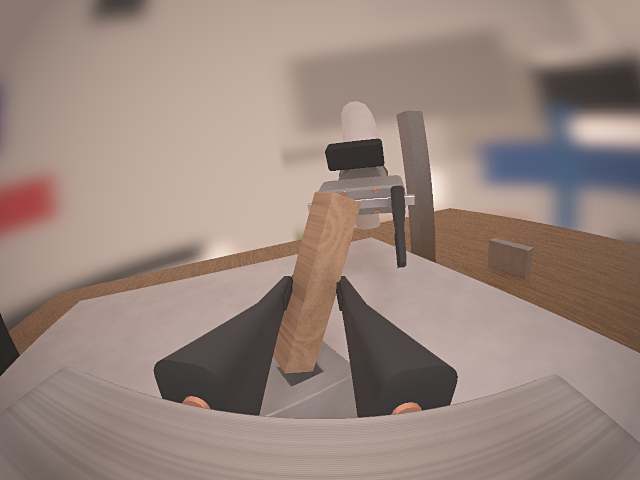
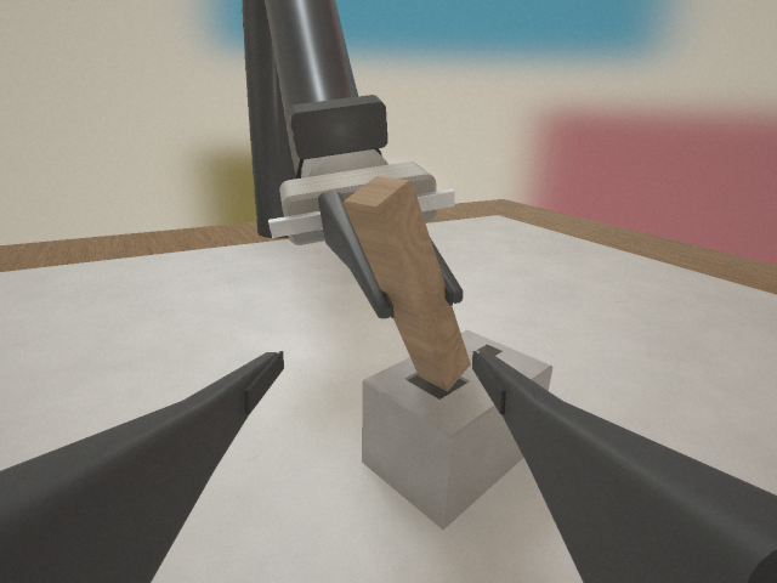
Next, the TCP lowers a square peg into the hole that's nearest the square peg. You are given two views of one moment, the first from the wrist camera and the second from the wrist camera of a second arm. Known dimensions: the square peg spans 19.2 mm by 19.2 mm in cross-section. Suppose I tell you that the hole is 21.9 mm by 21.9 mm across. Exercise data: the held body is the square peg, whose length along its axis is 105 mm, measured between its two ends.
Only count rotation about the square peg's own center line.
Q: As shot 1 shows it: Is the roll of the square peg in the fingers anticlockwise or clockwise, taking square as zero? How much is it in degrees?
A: anticlockwise, 31 degrees
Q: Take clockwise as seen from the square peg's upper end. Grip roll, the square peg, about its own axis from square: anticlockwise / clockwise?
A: anticlockwise
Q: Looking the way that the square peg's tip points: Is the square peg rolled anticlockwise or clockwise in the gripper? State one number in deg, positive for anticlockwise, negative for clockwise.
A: +31
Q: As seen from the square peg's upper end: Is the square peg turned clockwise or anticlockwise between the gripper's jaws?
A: anticlockwise
